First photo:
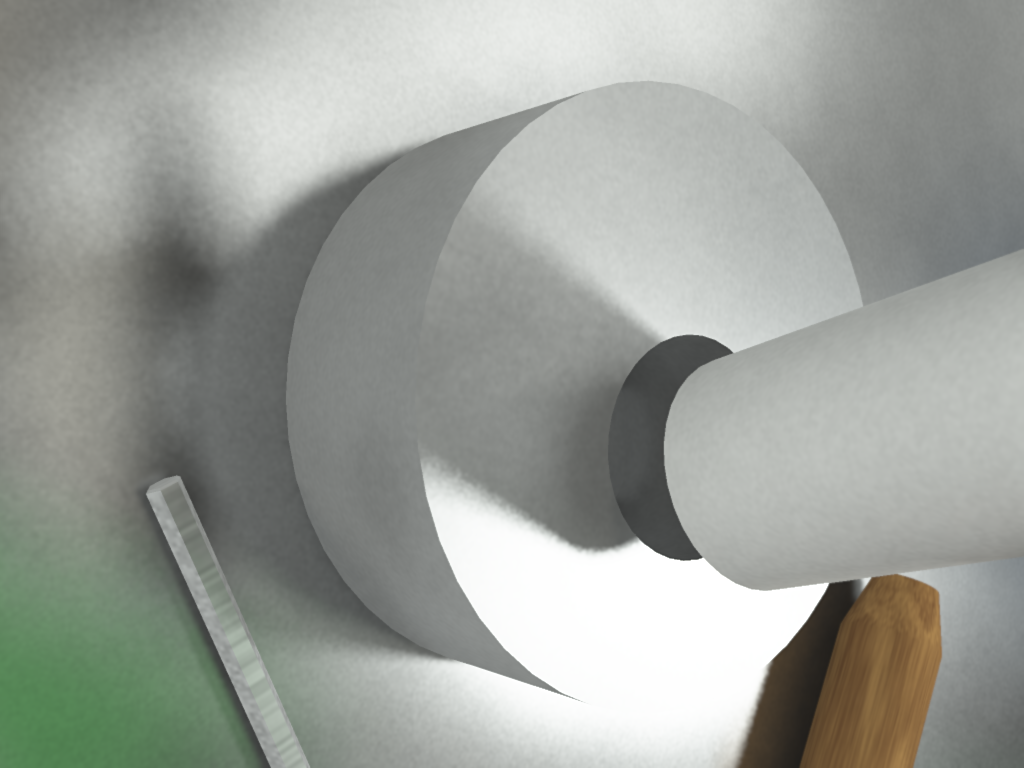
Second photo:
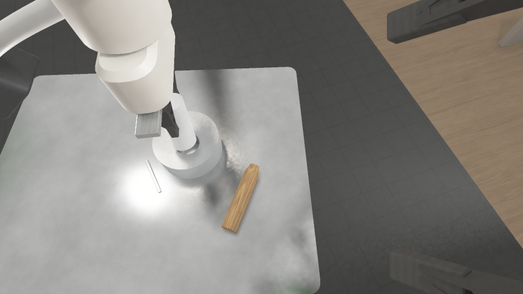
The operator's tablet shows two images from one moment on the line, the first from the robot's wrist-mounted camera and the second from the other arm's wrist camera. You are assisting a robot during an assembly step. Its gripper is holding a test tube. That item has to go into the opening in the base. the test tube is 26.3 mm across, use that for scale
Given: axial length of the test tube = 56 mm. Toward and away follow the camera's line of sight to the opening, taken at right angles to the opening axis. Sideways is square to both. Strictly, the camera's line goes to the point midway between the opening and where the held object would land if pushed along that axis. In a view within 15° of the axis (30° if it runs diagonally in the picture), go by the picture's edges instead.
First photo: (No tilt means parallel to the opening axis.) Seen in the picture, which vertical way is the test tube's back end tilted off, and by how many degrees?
Up, 14°

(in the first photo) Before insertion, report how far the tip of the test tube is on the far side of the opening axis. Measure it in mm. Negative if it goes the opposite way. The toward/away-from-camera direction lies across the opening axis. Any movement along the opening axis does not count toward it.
-0.7

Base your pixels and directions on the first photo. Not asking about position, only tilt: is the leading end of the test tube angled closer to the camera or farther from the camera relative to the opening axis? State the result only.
farther

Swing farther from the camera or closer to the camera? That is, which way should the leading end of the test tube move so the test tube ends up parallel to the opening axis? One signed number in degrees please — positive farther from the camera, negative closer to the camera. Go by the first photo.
-2
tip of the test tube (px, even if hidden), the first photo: (745, 473)
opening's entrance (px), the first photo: (692, 447)
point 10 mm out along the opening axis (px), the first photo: (757, 451)
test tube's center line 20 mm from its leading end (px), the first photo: (893, 437)
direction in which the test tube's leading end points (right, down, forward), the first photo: [-0.58, 0.25, 0.78]
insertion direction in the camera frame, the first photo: [-0.60, 0.01, 0.80]
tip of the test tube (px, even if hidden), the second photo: (184, 141)
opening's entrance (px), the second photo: (187, 143)
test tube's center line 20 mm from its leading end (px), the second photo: (179, 129)
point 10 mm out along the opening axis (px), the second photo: (184, 139)
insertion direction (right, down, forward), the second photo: [0.01, 0.45, 0.89]
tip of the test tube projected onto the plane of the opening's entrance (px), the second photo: (186, 145)
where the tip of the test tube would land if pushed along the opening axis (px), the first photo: (687, 469)
